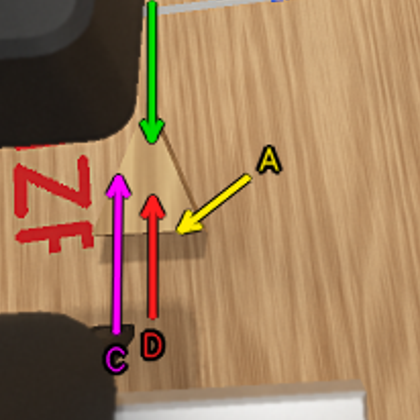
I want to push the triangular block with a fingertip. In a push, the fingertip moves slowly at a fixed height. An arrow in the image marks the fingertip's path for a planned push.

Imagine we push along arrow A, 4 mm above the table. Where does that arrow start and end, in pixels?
From (247, 177) to (181, 229)

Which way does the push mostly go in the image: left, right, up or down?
left

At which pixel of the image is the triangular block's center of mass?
(151, 189)

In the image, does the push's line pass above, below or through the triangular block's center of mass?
Below it

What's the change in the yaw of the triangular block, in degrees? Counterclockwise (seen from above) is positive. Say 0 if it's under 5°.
-35
